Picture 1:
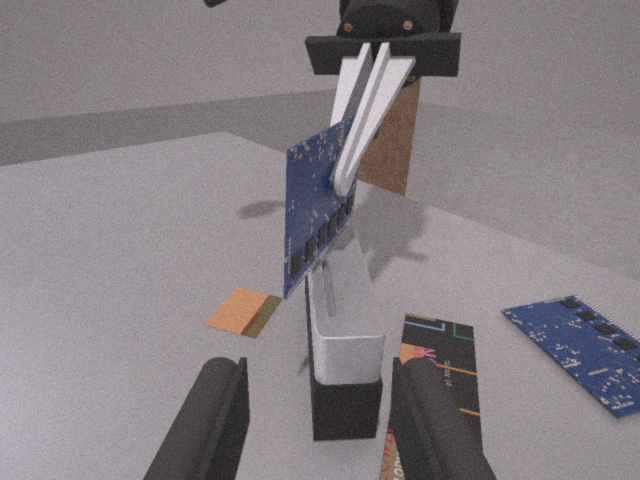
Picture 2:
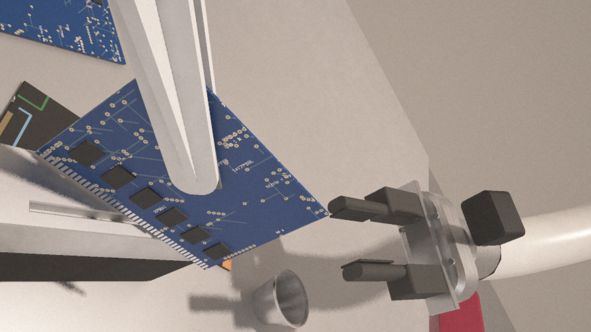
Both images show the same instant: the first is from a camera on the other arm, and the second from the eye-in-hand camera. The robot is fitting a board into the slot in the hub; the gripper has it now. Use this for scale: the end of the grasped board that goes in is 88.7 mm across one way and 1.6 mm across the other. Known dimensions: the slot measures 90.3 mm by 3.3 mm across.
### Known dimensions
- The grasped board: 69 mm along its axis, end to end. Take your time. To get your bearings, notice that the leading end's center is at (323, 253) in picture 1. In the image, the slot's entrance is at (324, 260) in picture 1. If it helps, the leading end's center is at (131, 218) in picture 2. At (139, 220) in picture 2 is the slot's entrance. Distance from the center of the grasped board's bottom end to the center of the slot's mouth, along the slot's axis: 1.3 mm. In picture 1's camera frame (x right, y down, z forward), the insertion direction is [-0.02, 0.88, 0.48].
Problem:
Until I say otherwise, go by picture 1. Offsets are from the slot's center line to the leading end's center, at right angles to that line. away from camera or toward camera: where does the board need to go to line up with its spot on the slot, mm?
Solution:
toward camera, 5.1 mm
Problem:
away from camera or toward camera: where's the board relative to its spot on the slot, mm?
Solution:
away from camera, 5.1 mm
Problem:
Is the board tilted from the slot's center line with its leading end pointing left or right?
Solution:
Left
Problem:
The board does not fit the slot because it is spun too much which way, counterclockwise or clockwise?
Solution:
clockwise
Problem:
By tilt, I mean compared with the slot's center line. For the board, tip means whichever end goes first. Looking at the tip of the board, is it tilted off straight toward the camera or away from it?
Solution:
Away
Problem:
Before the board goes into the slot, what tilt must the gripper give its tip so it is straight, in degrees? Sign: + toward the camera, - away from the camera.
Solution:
+1.5°
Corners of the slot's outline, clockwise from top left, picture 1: (316, 223), (321, 223), (335, 314), (328, 315)
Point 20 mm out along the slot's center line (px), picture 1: (325, 226)
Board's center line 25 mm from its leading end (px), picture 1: (327, 212)
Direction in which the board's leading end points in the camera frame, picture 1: [-0.07, 0.86, 0.51]
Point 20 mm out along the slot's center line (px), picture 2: (172, 204)
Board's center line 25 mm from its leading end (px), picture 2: (174, 194)
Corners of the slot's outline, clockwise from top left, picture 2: (32, 201), (211, 227), (212, 233), (32, 210)
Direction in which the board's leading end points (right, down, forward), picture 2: [-0.82, 0.42, 0.39]
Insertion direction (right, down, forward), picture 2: [-0.82, 0.39, 0.43]
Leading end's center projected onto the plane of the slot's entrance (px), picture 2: (129, 219)
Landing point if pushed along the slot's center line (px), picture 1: (323, 255)
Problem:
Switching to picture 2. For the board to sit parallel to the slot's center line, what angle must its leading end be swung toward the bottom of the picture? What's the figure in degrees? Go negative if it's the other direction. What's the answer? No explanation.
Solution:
-1.3
